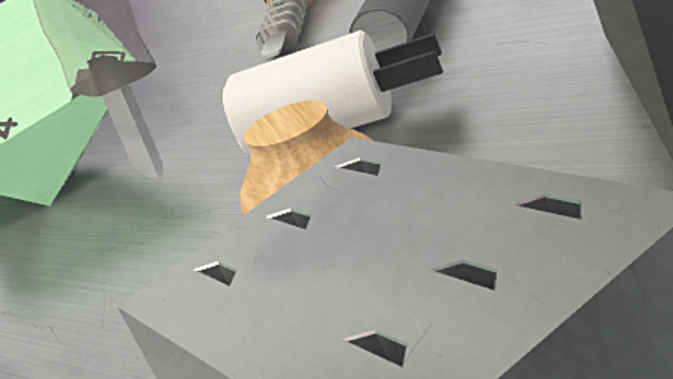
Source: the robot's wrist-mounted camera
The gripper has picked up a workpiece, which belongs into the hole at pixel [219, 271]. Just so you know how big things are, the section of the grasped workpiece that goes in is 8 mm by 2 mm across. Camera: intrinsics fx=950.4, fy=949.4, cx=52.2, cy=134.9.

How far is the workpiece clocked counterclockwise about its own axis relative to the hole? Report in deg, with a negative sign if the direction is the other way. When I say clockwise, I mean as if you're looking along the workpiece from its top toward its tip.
-1

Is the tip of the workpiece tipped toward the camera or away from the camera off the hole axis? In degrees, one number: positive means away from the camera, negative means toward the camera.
-1

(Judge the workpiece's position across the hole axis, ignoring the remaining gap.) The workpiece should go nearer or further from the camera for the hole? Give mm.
Further, 10 mm.

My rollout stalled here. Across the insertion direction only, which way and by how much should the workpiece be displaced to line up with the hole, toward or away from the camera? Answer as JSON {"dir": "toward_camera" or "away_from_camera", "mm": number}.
{"dir": "away_from_camera", "mm": 10}

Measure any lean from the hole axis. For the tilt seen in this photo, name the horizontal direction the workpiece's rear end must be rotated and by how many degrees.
Left, 3°

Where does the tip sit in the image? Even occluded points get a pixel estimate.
(153, 174)

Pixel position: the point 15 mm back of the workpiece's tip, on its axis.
(113, 81)

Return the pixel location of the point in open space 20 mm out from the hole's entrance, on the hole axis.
(166, 167)

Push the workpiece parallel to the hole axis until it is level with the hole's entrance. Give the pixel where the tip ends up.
(221, 306)

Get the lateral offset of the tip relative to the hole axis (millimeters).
10 mm
